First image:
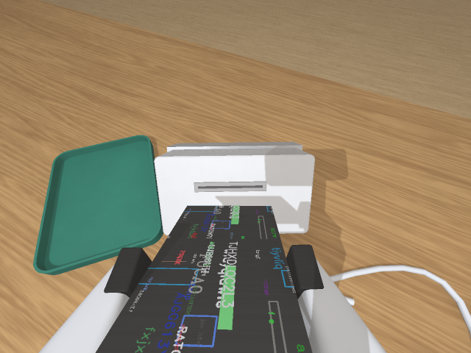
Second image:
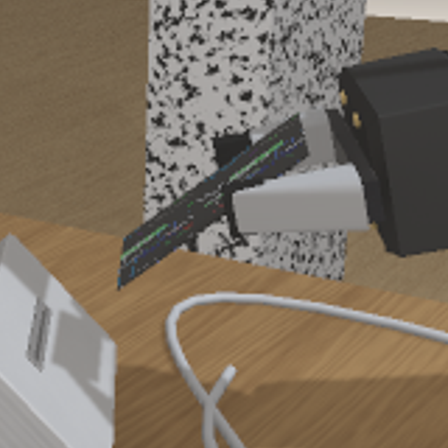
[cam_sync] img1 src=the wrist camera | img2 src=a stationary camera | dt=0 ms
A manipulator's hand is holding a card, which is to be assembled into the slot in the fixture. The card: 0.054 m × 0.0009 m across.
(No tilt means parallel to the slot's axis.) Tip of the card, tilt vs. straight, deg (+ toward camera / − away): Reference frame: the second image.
-2°
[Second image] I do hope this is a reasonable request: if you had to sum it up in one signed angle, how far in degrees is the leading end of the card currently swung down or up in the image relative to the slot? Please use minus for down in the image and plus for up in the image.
+3°
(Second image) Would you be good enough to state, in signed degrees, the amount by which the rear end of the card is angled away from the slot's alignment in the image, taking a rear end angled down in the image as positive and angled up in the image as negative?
+3°
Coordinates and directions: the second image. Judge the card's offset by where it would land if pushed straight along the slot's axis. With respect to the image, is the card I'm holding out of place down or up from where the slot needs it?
up
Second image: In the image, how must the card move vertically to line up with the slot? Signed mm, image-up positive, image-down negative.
-1.7 mm
